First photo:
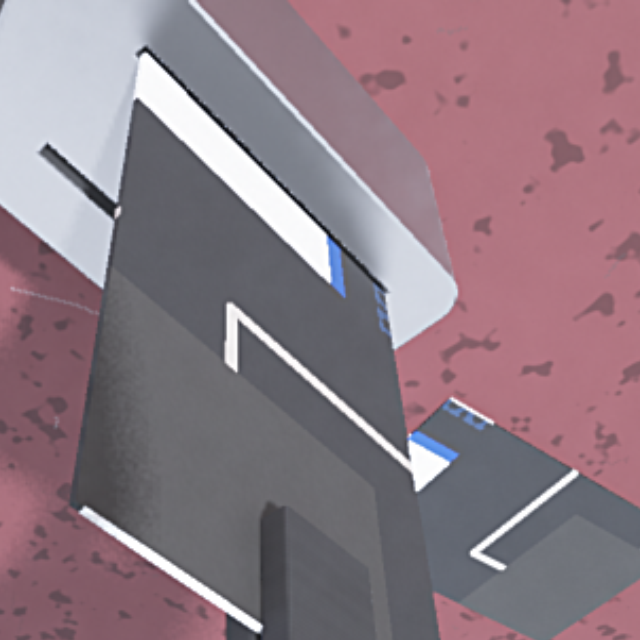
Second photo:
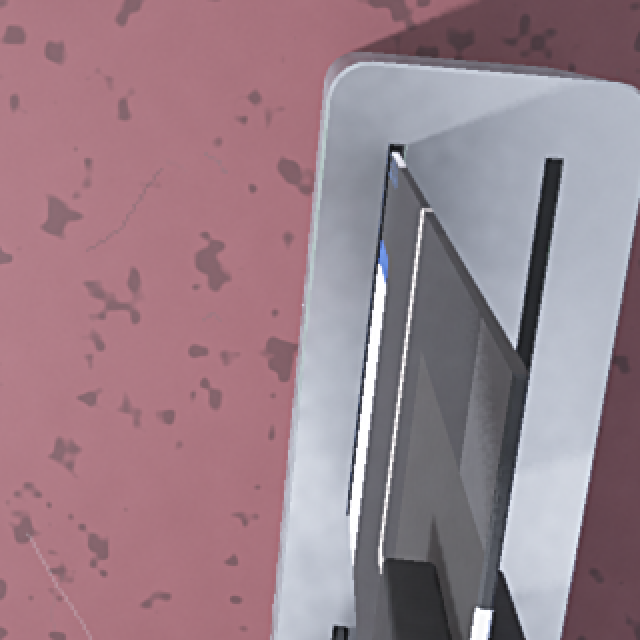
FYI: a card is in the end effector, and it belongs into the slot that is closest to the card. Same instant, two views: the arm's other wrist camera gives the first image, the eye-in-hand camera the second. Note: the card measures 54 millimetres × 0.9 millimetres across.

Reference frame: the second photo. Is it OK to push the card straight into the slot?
Yes. It's lined up and straight, so guide it straight in.
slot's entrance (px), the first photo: (272,184)
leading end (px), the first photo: (273,185)
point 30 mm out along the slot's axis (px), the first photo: (276,299)
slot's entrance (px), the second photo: (374,338)
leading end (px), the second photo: (372,343)
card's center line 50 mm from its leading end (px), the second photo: (401,514)
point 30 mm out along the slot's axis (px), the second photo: (389,422)
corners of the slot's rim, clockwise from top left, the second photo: (389,146), (405,147), (361,513), (347,512)
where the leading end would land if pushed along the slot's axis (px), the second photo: (372,340)
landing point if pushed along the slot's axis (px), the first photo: (272,181)
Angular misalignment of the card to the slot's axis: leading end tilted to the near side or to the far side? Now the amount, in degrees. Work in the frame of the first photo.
0.0°
